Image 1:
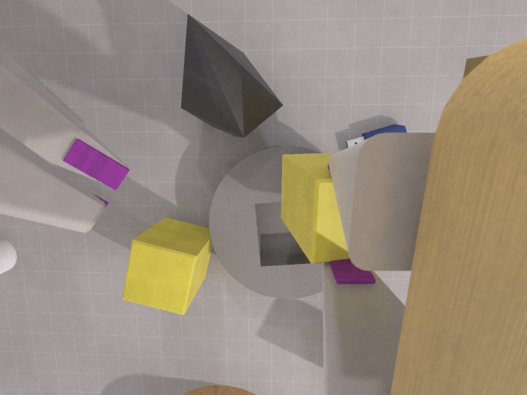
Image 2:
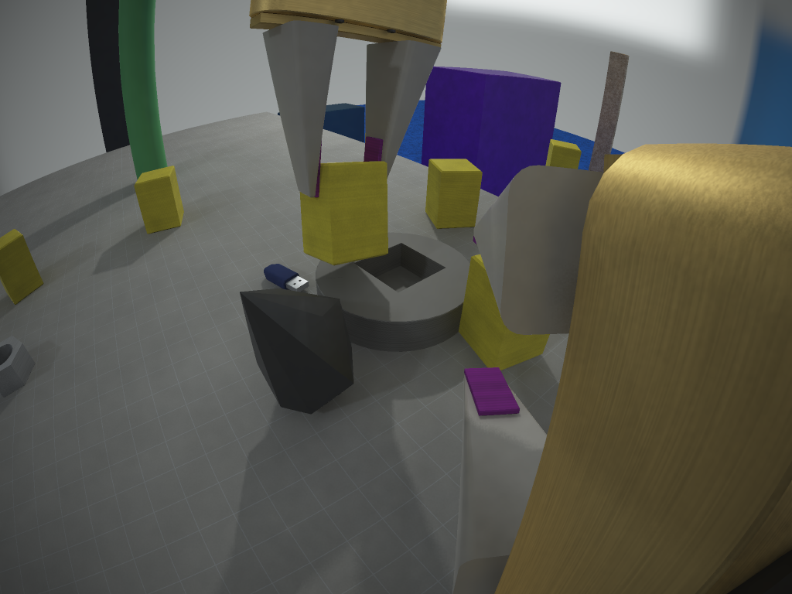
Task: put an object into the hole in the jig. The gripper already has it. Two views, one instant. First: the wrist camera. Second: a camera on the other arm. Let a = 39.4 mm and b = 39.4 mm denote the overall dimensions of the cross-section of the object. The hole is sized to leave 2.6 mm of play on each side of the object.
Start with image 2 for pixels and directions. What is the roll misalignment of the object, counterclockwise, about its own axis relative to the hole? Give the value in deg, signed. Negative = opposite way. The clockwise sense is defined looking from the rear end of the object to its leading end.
-4.5
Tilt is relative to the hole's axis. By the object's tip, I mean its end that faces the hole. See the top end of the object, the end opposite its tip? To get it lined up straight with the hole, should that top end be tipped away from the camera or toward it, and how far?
Toward the camera, 16.6 degrees.
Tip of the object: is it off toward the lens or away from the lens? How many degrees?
Toward the lens, 16.6°
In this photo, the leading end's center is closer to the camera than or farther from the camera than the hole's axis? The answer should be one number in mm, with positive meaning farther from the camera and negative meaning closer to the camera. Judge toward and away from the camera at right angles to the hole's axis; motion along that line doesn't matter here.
-9.9
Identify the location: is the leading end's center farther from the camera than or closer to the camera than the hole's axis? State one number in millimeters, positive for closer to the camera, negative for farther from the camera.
9.9
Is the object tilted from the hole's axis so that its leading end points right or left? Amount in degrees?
1.4 degrees right
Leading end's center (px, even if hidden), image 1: (312, 185)
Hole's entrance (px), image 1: (290, 233)
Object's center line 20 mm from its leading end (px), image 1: (324, 194)
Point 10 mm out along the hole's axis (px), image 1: (290, 238)
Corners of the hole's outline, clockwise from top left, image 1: (254, 203), (321, 198), (325, 262), (260, 266)
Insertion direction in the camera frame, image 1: [0.06, -0.18, 0.98]
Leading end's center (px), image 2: (344, 254)
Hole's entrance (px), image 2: (400, 265)
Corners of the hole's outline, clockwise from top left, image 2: (354, 263), (401, 242), (446, 267), (398, 292)
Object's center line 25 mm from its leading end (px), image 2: (343, 215)
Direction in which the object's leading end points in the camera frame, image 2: [0.01, 0.94, 0.35]
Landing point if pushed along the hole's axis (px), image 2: (345, 273)
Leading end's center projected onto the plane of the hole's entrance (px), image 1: (310, 181)
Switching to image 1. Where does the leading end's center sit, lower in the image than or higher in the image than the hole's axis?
Higher
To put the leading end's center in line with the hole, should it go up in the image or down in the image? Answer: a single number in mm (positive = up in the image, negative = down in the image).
-35.3
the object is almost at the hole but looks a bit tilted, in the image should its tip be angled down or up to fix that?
its tip should be angled down.
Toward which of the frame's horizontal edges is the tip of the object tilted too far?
Toward the top edge
